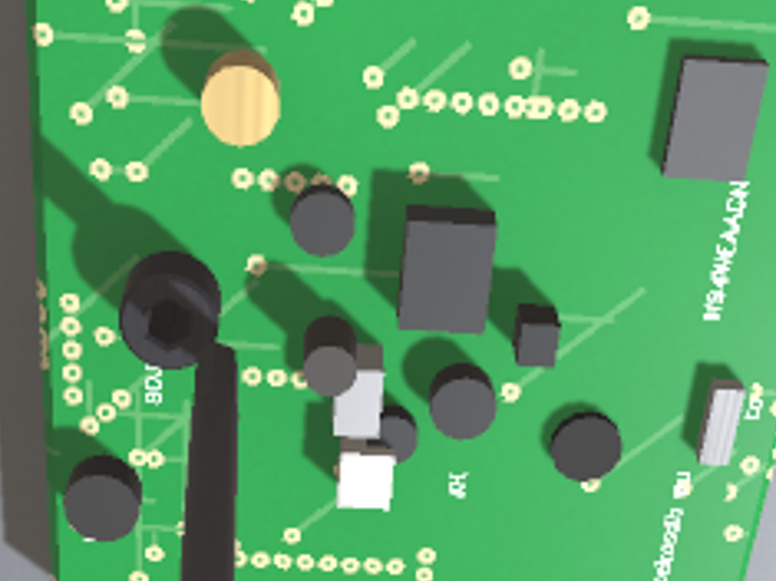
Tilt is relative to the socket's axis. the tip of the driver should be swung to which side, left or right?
right
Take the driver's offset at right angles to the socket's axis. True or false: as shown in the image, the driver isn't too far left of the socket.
True
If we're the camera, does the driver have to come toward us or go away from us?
toward us
